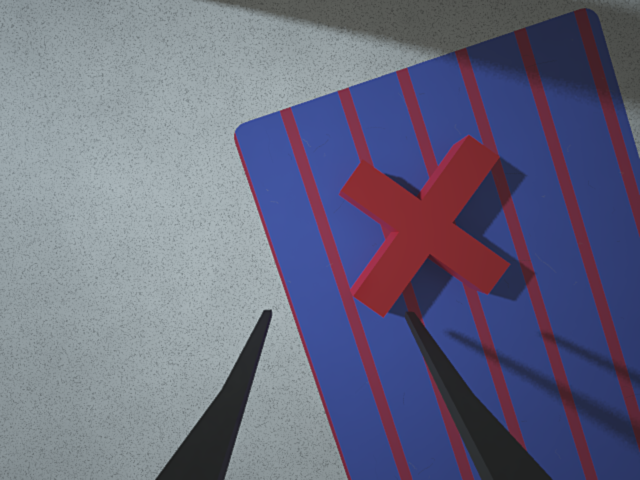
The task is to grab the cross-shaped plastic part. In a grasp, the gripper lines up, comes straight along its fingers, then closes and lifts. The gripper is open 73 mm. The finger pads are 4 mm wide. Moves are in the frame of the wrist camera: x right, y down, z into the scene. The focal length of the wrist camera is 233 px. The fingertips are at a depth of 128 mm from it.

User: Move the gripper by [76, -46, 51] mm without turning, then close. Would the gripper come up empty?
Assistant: Yes.

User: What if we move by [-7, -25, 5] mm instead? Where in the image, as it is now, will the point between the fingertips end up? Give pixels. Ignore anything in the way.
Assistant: [326, 266]

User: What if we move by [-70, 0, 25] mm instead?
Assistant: [229, 301]

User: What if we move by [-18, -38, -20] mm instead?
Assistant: [303, 243]

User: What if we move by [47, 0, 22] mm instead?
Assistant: [408, 302]
